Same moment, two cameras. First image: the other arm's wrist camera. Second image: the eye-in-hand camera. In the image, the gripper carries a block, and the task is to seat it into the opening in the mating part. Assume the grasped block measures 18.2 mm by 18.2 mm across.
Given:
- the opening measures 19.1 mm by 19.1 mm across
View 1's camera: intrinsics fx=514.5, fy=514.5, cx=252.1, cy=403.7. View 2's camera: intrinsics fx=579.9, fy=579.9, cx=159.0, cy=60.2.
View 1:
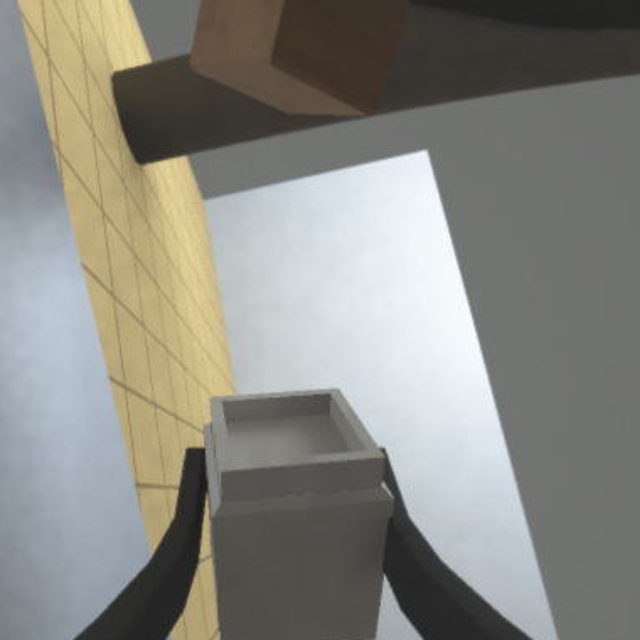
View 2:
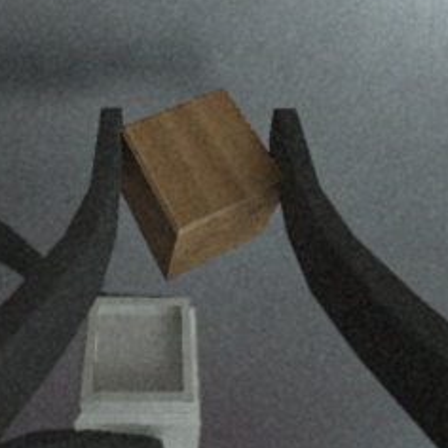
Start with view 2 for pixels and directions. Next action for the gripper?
Tilt the block's rear end 4 degrees left and 16 degrees away from the camera, pivoting on its leading end. Turn it 28 degrees clockwise, as seen from its rear end. Move the block 9.4 mm left. Then push it straight in.
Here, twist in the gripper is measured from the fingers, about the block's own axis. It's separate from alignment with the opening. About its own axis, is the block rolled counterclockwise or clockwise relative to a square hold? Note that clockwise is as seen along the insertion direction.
Counterclockwise
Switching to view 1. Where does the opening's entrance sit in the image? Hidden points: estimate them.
(287, 423)
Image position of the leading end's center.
(280, 93)
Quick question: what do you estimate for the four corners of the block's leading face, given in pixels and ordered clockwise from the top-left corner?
(194, 71), (270, 65), (369, 116), (288, 113)
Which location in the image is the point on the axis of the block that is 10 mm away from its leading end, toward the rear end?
(301, 5)
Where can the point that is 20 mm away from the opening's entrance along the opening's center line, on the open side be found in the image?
(290, 297)
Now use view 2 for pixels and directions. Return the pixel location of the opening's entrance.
(138, 345)
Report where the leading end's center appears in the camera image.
(187, 210)
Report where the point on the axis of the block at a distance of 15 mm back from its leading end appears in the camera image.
(198, 169)
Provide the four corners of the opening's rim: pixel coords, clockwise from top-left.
(98, 304), (181, 305), (183, 392), (90, 391)
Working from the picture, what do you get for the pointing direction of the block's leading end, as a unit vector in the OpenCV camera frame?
[-0.07, 0.62, 0.78]
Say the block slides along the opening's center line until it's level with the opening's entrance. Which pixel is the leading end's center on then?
(181, 346)
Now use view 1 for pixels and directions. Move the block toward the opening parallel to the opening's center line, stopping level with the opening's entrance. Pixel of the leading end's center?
(278, 397)
